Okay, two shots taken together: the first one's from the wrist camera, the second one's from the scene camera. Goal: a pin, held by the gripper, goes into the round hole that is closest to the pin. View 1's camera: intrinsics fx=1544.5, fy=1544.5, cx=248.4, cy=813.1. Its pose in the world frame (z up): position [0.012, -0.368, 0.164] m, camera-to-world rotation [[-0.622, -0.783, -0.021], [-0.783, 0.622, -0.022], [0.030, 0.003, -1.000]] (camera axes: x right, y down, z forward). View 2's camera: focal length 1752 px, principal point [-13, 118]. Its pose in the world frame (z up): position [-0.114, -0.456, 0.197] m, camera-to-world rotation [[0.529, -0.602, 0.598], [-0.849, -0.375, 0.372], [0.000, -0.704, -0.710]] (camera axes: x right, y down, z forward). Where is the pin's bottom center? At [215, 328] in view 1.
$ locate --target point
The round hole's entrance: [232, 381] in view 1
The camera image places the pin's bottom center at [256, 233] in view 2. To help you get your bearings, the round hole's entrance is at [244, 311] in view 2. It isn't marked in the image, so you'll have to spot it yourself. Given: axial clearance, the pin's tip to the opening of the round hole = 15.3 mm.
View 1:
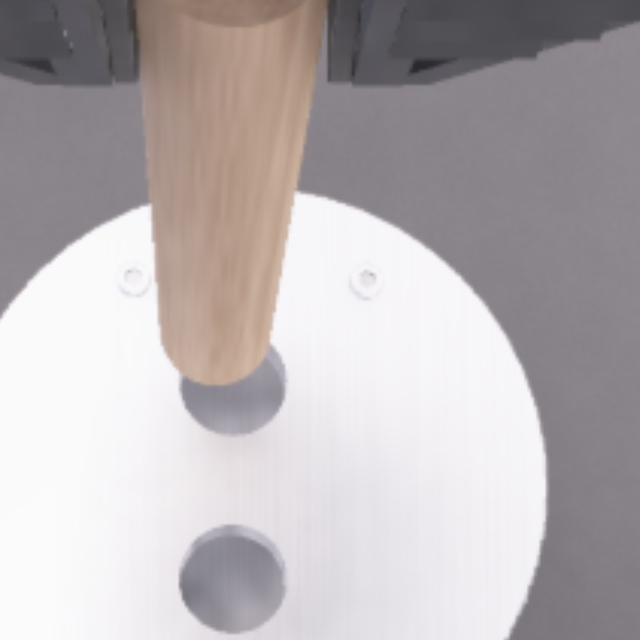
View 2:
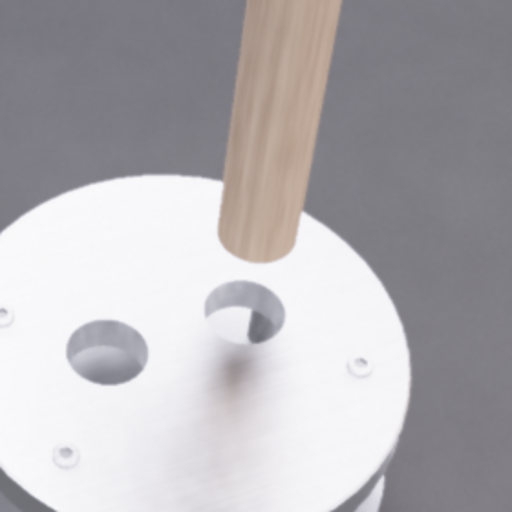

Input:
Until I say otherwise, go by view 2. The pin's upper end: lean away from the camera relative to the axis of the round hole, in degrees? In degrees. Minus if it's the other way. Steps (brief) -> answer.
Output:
If it were straight, the pin would be seen about 42° from end-on
It's seen about 41° from end-on
Its upper end leans 42 - 41 = 1° closer to the camera, so its bottom points farther from the camera
So: -1
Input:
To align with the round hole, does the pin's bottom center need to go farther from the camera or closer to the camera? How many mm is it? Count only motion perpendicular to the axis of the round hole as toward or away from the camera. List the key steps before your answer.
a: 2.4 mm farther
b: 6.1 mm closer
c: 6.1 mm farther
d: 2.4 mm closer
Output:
View 2: bottom at [256, 233], round hole at [244, 311]
View 1: bottom at [215, 328], round hole at [232, 381]
Let g be the gap along the axis, d the offset away from view 2's camera, and s the offset to the right in view 2
s ≈ -0.1 mm
In view 2 it looks 11.6 mm out along the axis: 0.63 g + 0.77 d = 11.6
In view 1 it looks -2.2 mm across the axis (right is positive): -0.88 d + 0.48 s = -2.2
Solving: g = 15.4 mm, d = 2.4 mm
So: d
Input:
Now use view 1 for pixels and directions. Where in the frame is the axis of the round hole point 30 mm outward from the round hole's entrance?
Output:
[238, 293]
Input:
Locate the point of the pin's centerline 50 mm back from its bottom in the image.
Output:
[225, 118]
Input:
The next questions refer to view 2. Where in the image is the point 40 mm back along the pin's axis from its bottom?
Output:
[288, 33]
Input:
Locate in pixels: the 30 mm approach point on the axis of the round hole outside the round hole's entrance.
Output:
[267, 177]
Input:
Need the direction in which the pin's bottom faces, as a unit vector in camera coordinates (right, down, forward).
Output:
[0.01, 0.70, 0.72]
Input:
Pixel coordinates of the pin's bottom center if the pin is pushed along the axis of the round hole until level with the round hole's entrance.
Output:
[245, 299]
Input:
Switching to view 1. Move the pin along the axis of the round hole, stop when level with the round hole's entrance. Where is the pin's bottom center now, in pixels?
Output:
[214, 370]
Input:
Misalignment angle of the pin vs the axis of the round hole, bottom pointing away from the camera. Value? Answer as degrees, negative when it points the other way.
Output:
0
